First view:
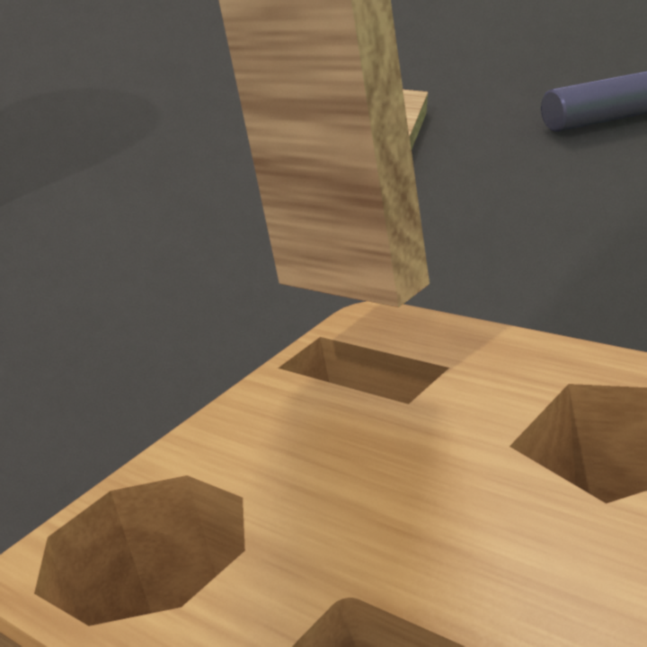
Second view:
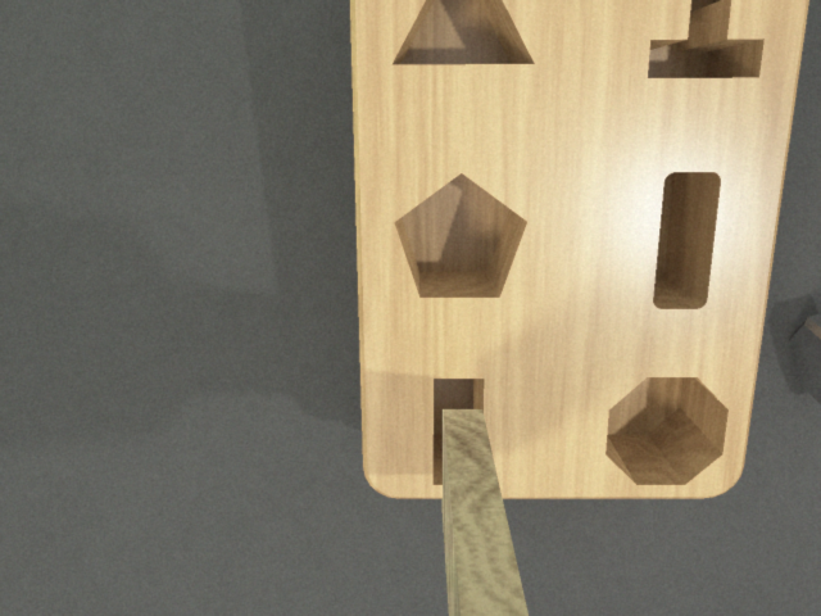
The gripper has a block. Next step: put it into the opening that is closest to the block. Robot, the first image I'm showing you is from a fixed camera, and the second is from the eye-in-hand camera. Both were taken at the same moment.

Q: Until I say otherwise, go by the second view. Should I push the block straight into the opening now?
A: Yes. It's lined up and straight, so push it straight in.
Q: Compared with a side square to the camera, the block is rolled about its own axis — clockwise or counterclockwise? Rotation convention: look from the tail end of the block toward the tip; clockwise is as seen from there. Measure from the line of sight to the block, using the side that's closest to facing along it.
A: clockwise
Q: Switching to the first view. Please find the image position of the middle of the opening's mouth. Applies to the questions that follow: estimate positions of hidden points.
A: [361, 367]
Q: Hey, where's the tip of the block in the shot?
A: [352, 284]
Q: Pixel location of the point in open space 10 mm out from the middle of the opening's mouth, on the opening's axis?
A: [353, 325]
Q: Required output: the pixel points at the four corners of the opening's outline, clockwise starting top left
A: [277, 368], [320, 336], [449, 367], [408, 404]
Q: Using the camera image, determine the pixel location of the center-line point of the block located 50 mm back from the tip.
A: [307, 29]
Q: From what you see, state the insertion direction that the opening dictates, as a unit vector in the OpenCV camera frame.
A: [0.17, 0.88, 0.45]
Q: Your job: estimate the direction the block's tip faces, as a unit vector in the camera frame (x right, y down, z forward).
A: [0.17, 0.88, 0.45]
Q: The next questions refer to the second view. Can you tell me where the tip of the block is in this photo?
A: [461, 460]
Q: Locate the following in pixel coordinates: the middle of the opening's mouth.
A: [458, 433]
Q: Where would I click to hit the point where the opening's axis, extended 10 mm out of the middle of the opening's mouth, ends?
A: [460, 448]
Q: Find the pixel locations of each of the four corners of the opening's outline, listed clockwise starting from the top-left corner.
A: [433, 378], [484, 378], [481, 484], [433, 484]
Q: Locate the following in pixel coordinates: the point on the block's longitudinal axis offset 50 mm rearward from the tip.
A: [477, 585]
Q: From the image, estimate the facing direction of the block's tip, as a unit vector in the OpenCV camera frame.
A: [0.01, -0.27, 0.96]
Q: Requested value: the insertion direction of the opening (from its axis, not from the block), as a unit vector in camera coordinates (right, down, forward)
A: [0.01, -0.27, 0.96]
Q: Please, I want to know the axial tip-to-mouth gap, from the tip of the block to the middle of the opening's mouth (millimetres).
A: 19.5 mm
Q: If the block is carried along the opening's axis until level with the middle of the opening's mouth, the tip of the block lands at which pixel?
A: [457, 428]
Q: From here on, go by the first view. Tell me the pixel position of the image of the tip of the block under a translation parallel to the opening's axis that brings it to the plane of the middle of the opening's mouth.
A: [367, 369]
